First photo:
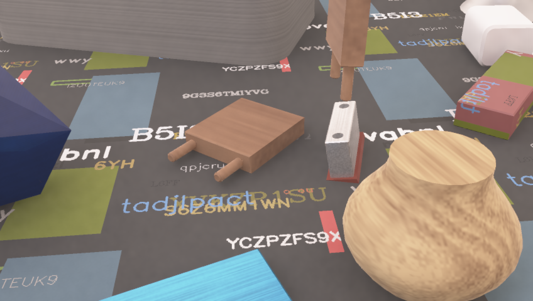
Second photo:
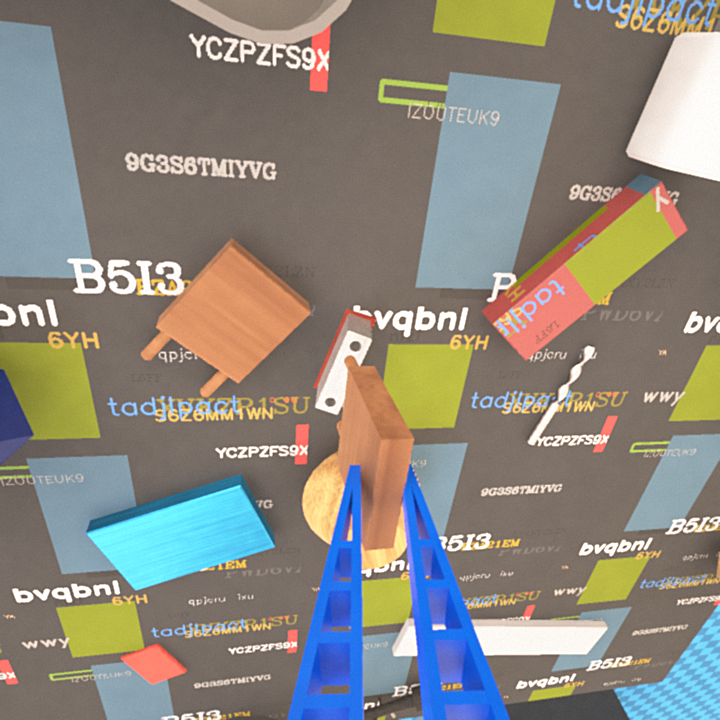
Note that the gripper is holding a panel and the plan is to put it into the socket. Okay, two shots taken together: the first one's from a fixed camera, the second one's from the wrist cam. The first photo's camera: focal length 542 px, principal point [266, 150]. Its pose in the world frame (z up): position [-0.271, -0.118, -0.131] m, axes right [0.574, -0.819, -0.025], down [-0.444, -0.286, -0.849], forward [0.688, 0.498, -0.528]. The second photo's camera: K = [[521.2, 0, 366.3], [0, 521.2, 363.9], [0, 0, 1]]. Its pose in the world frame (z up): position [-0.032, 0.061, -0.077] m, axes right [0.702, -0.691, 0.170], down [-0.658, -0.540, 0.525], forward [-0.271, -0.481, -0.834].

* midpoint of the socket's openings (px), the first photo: [341, 120]
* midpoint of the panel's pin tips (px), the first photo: [339, 88]
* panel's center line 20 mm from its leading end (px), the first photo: [344, 39]
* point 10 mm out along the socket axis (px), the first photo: [338, 98]
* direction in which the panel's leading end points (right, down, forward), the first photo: [-0.03, 0.89, 0.45]
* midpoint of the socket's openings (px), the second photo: [342, 375]
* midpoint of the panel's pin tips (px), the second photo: [345, 392]
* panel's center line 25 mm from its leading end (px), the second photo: [361, 433]
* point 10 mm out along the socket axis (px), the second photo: [341, 389]
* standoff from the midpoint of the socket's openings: 13.8 mm
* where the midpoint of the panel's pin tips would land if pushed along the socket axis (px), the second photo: [346, 373]
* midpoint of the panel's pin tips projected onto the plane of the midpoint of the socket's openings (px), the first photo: [343, 118]
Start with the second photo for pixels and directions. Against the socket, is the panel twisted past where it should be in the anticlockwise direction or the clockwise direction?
anticlockwise
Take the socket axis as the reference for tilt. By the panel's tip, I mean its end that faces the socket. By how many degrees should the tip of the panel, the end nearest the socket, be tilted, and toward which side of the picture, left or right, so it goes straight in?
12.6° to the right
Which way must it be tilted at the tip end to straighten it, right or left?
right
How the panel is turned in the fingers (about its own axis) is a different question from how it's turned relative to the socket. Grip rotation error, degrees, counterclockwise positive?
-7.5°
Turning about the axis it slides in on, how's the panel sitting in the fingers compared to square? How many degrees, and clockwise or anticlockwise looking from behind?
7.5 degrees clockwise
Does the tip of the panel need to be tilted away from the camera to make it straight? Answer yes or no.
no
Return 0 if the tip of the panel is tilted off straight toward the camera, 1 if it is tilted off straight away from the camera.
1
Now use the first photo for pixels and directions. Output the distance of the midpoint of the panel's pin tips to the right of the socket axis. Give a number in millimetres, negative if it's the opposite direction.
1.2
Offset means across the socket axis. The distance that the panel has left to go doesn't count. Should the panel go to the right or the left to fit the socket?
It should go to the left.
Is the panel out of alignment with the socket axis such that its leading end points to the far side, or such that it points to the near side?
near side
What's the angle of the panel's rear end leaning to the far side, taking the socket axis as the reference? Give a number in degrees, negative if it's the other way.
4.0
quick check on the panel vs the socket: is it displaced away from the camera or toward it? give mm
away from the camera, 1.0 mm
